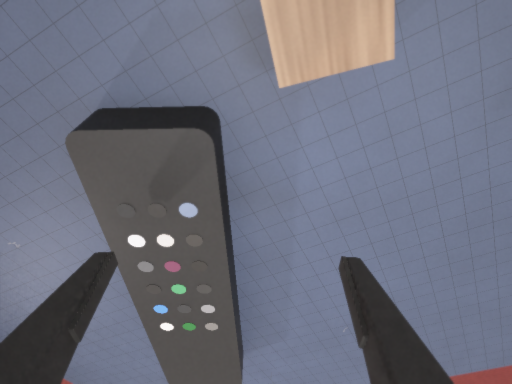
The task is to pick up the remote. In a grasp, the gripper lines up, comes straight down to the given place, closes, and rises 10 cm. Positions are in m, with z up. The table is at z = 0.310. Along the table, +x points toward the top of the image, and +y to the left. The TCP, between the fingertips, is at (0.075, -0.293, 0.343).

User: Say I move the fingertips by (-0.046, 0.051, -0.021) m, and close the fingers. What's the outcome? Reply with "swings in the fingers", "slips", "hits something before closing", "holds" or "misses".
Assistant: hits something before closing

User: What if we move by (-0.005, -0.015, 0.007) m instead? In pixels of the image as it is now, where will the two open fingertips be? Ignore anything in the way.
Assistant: (154, 282) and (383, 287)

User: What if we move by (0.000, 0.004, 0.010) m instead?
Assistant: (94, 278) and (333, 283)

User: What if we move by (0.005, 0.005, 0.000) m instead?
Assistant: (98, 247) and (327, 251)

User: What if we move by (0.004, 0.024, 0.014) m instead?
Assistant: (25, 281) and (277, 287)

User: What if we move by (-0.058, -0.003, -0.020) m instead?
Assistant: (165, 304) and (321, 307)
